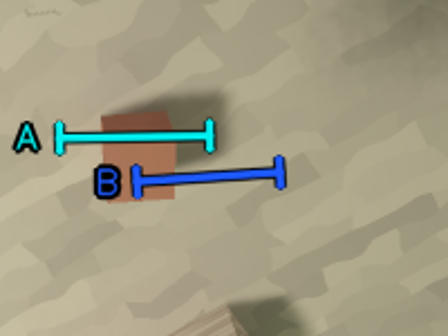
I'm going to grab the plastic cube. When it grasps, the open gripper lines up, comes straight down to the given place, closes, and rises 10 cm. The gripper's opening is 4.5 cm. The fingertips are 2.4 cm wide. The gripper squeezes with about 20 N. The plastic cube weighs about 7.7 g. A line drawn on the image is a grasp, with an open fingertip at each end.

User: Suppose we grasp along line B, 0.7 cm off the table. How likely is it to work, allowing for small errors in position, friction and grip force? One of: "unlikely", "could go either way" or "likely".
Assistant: unlikely
